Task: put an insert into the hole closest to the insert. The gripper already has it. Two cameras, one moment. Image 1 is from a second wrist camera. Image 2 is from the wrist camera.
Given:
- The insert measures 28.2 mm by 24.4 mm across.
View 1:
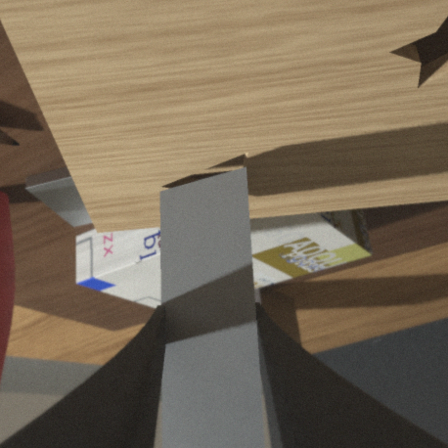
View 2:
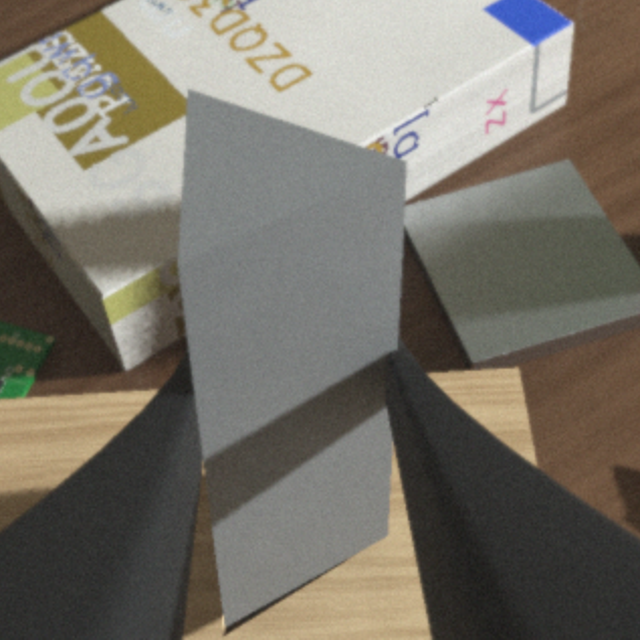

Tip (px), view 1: (215, 189)
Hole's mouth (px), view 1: (217, 181)
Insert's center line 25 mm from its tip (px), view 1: (219, 272)
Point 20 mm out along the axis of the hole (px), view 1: (224, 243)
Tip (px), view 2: (279, 537)
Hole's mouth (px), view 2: (276, 541)
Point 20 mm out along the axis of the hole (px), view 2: (263, 477)
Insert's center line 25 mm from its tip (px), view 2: (273, 441)
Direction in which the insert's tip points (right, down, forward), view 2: [0.08, 0.74, 0.67]
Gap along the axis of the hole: 3 mm
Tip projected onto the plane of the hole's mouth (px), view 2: (281, 546)
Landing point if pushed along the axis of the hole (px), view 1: (214, 179)

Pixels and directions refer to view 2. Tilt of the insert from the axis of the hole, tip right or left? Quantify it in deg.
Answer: 4 degrees left

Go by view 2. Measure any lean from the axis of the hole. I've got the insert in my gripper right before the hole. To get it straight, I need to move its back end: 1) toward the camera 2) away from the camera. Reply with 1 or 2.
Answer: 1

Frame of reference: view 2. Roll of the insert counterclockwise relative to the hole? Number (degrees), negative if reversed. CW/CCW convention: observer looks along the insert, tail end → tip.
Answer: 0

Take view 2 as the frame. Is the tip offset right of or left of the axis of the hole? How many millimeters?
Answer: 1 mm right

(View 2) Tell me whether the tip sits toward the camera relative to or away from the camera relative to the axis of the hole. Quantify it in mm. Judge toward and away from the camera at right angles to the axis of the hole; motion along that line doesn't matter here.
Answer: 1 mm toward

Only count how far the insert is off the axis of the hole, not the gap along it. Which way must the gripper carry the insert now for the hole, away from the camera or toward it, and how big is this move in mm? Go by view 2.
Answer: Away from the camera, 1 mm.
